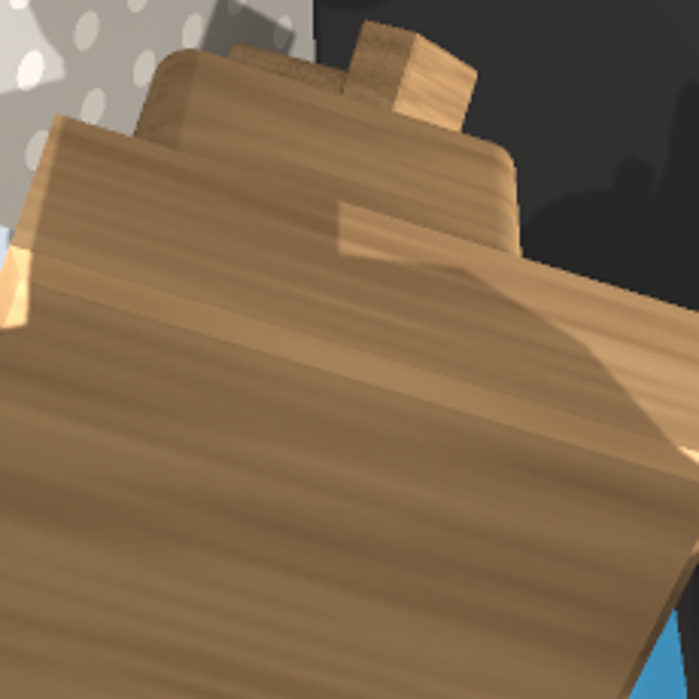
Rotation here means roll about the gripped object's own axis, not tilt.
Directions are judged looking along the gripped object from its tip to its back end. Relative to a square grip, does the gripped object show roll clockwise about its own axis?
no
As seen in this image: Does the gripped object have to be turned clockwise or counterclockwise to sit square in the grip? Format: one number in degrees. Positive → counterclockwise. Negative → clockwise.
+18.6
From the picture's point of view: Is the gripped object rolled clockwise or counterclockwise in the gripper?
clockwise
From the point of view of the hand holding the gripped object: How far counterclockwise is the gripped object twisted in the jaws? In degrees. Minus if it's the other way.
-18.6
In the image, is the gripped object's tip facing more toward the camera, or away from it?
away
